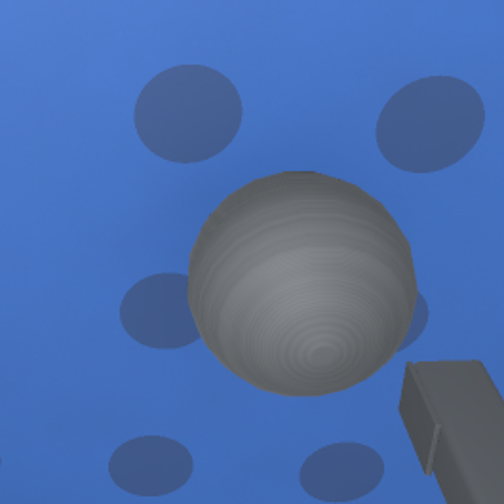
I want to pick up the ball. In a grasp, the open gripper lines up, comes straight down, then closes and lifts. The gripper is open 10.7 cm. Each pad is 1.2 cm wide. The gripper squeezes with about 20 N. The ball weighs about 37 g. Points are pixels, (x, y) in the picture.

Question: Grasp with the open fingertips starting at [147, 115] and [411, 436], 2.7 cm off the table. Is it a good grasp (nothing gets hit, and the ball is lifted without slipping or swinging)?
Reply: Yes.
